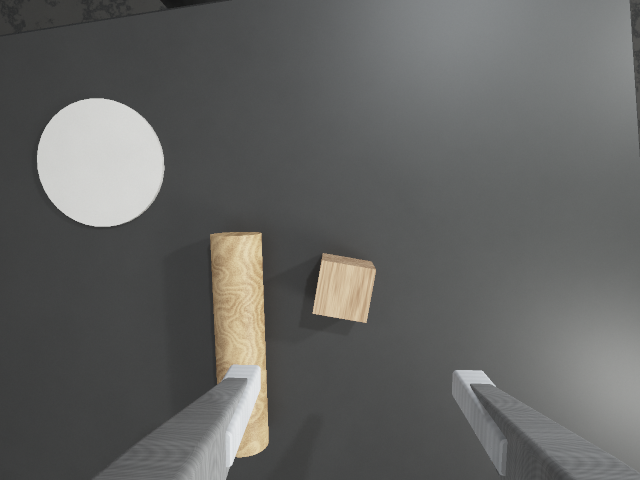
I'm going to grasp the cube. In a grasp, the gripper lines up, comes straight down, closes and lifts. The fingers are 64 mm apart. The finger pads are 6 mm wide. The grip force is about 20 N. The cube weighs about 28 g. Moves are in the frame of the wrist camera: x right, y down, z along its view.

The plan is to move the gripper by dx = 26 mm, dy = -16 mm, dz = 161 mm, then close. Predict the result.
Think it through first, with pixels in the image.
Open fingertips: [329, 283] and [420, 284]
Their height above the table: 16 mm
Way in: a finger hits the cube at [315, 295].
Answer: A finger hits the cube on the way in.

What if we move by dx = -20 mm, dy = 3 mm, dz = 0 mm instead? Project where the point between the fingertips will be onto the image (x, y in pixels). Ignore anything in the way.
[295, 389]

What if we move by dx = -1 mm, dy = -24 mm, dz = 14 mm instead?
[348, 303]

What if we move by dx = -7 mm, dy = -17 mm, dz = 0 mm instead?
[333, 330]

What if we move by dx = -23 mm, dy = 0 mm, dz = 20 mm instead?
[291, 363]
